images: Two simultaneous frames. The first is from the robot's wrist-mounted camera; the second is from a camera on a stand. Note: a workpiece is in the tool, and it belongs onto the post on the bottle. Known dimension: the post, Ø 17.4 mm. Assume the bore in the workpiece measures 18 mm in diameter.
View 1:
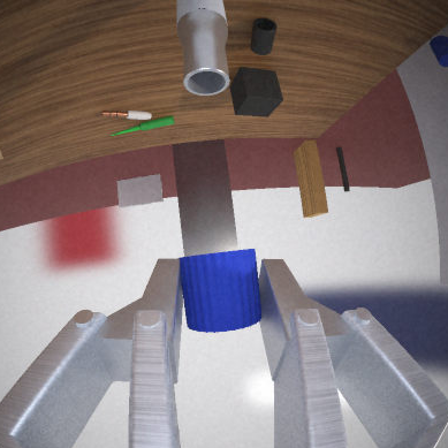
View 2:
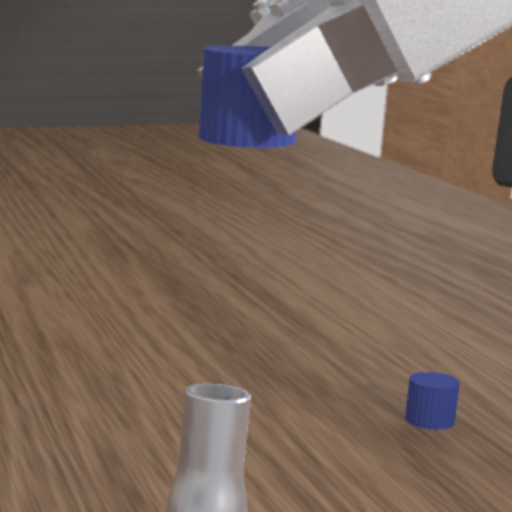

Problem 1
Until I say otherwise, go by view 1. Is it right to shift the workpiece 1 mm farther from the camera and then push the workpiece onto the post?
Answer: Not yet. Swing the workpiece's back end 5° left and 4° closer to the camera, pivoting on its leading end. Then make that move, and guide it straight on.
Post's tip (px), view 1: [206, 83]
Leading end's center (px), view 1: [216, 253]
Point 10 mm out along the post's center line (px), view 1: [207, 102]
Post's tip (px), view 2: [217, 392]
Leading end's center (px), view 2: [246, 139]
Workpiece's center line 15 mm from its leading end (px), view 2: [251, 77]
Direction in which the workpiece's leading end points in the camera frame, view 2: [-0.03, 0.94, 0.35]
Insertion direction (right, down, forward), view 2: [-0.06, 0.96, 0.26]
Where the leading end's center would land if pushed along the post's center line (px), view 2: [222, 392]
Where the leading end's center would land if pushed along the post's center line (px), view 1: [206, 81]

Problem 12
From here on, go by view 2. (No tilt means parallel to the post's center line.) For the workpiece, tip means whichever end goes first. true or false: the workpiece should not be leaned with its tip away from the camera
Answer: true

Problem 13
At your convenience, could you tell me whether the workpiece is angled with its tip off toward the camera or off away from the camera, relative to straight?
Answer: Away
